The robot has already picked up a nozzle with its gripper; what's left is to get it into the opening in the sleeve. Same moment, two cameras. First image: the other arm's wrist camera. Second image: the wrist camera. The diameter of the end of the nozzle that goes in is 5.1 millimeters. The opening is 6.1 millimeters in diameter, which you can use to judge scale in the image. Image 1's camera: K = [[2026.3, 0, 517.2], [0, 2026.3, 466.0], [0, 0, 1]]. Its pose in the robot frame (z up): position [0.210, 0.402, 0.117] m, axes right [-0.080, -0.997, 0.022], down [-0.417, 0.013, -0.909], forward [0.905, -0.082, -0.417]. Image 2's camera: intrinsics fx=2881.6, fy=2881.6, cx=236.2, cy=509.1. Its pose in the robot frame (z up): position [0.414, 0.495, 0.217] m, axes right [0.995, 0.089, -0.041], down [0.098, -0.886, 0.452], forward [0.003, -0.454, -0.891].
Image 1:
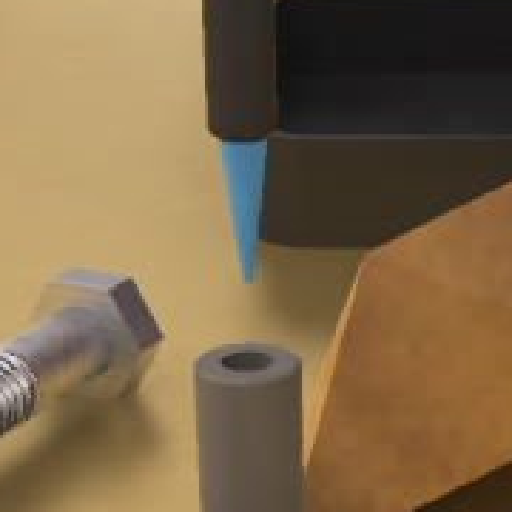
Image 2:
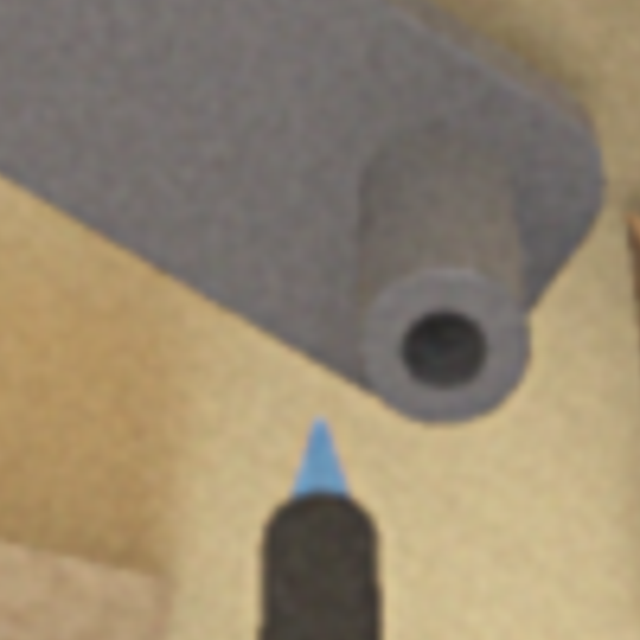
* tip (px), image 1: (247, 281)
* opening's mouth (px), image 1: (247, 361)
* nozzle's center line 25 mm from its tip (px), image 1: (239, 50)
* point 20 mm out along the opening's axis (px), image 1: (241, 193)
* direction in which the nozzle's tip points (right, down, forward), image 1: [-0.02, 0.92, 0.40]
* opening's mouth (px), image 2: (444, 350)
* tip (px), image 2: (320, 425)
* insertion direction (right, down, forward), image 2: [0.04, -0.45, 0.89]
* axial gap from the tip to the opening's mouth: 12.7 mm
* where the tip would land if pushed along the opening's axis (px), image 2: (323, 348)
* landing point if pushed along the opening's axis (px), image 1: (251, 389)

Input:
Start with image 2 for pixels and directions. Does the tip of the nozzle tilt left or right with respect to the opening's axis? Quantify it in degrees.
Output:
left, 1°

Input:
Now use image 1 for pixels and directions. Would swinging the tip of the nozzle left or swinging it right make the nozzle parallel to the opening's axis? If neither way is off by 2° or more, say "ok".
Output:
ok
